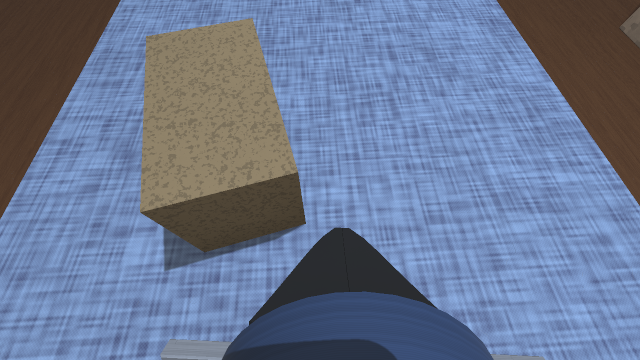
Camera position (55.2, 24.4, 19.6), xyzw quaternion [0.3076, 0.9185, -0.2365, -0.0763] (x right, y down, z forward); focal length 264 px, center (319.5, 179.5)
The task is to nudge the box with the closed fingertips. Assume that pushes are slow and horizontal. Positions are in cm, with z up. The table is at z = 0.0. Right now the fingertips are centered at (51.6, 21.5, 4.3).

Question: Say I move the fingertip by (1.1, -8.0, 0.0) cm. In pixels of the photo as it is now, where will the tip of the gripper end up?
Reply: (256, 157)

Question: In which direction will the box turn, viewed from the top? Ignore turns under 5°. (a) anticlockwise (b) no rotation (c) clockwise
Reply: b
